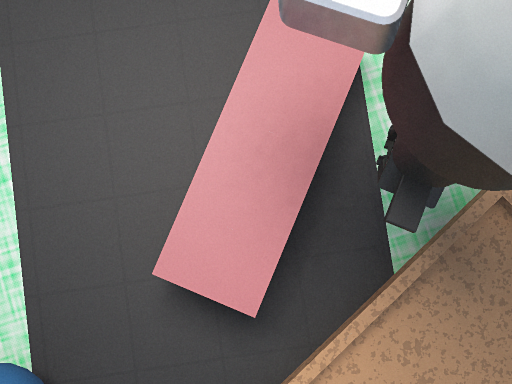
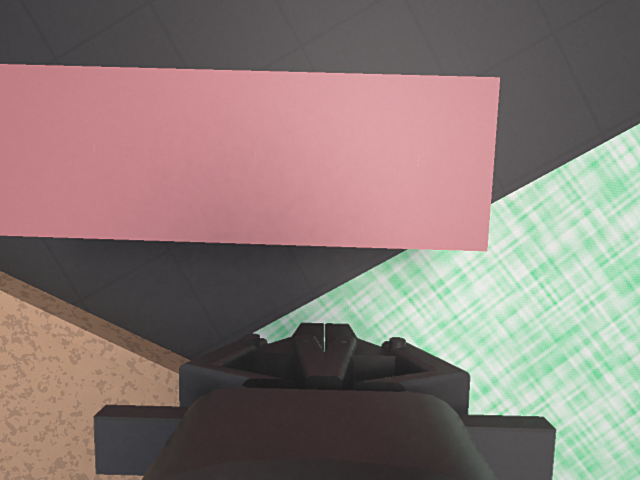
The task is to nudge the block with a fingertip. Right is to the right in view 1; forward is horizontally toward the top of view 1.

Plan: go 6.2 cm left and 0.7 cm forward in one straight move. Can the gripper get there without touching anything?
No.
